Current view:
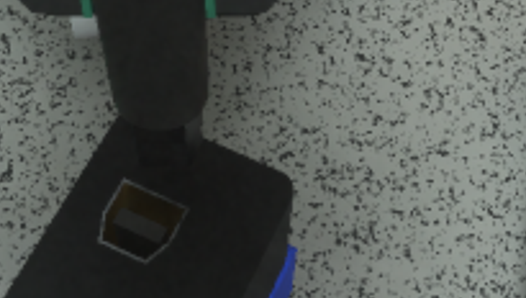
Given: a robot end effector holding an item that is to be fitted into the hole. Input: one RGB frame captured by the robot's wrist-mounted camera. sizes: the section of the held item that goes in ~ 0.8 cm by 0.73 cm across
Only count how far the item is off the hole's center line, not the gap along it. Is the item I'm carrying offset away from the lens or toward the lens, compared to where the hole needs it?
It's offset away from the lens.
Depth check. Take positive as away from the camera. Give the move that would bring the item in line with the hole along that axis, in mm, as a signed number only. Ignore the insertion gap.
-6.6
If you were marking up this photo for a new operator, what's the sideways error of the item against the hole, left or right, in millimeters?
Right, 4.8 mm
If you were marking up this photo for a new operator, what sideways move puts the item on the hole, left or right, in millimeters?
Left, 4.8 mm
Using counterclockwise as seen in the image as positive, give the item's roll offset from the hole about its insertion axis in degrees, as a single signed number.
24
